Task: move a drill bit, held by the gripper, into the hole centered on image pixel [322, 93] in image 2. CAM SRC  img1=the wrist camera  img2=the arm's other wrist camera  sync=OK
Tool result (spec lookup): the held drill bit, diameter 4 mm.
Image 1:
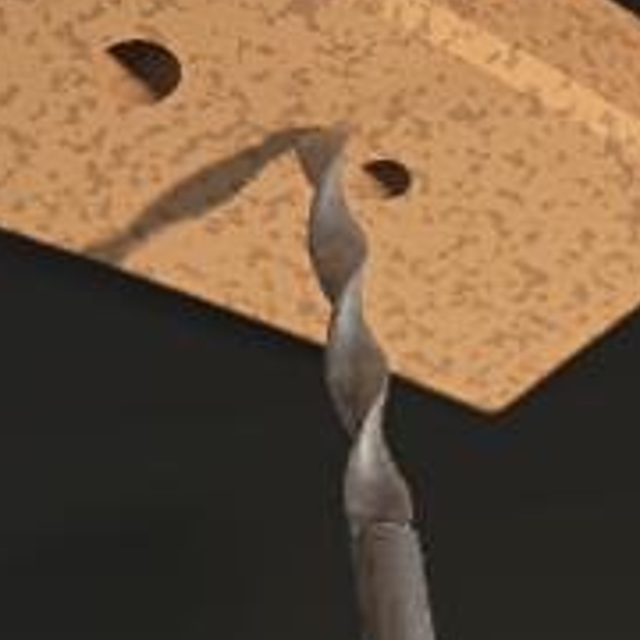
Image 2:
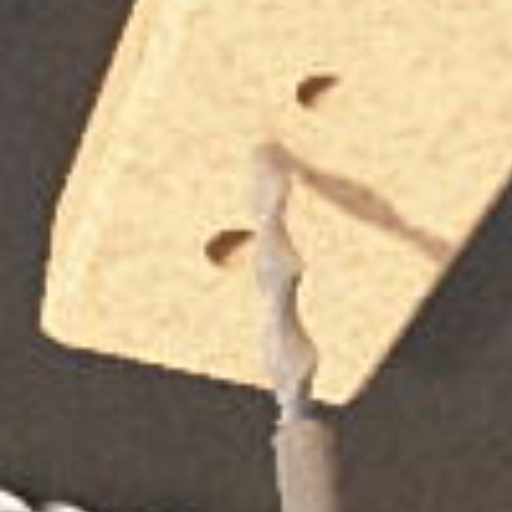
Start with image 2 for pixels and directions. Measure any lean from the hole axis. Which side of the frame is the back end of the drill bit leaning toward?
Right
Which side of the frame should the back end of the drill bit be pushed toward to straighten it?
Left
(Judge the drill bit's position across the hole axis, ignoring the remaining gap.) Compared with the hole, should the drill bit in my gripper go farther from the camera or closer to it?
It should go closer to the camera.
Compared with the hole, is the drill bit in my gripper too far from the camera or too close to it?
It's too far from the camera.
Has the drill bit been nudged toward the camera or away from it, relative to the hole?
Away from it
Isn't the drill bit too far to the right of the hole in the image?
No
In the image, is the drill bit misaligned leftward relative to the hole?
Yes
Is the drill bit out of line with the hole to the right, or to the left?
left
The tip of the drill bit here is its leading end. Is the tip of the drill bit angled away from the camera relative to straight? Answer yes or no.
yes
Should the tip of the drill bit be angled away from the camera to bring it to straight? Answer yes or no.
no
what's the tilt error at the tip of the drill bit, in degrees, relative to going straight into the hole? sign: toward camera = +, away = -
-6.7°
